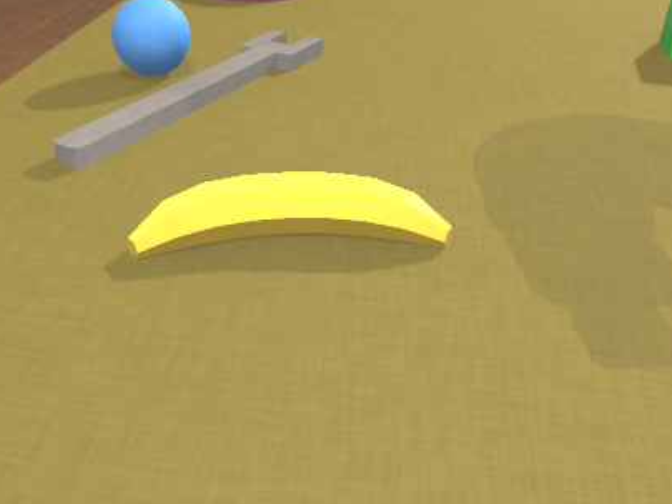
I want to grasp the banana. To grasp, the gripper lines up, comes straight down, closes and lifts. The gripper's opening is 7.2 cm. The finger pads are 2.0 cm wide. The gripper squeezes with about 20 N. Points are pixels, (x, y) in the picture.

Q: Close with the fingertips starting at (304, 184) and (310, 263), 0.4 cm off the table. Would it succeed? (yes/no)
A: yes
